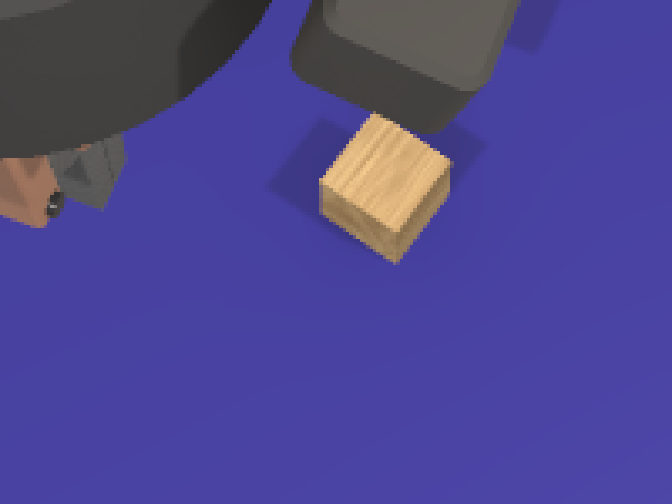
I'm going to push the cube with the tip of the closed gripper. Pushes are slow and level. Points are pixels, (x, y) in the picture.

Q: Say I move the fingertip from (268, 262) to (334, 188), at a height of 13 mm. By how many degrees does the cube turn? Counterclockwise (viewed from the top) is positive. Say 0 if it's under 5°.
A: -25
